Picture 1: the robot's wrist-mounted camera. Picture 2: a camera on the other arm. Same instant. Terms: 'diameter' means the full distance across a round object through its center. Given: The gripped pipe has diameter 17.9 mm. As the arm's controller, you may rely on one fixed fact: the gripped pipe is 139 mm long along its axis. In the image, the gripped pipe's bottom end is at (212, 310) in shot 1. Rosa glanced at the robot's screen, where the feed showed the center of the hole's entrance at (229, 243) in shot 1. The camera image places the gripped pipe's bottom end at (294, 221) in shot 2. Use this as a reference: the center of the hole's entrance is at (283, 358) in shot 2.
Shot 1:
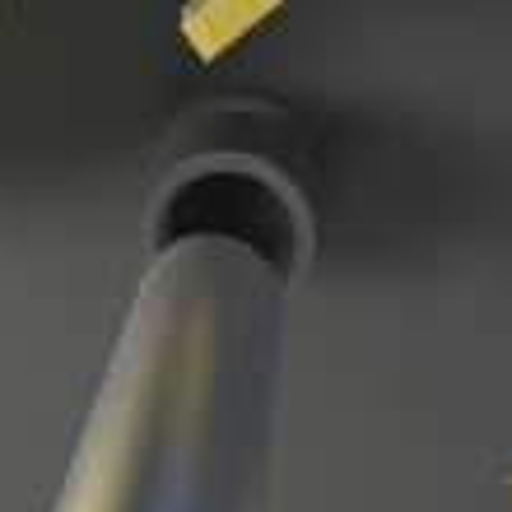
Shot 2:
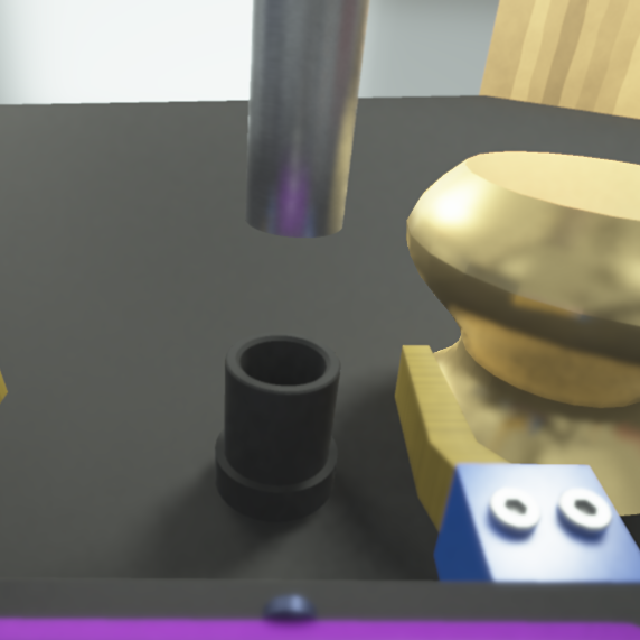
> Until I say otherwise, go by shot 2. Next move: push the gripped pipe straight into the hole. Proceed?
Yes. It's lined up and straight, so guide it straight in.

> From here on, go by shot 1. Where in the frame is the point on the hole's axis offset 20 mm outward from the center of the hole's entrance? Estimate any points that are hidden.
(218, 286)

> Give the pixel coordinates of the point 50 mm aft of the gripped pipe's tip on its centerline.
(172, 471)

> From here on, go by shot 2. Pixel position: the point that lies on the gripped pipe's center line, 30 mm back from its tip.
(308, 35)

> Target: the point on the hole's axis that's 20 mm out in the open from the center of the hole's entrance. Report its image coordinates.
(290, 270)

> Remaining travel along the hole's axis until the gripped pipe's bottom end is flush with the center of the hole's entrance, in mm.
29.8 mm

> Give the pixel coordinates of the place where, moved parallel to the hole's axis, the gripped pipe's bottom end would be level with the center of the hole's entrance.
(283, 358)

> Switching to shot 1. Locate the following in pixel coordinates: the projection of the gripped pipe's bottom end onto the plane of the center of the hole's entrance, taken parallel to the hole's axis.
(229, 243)
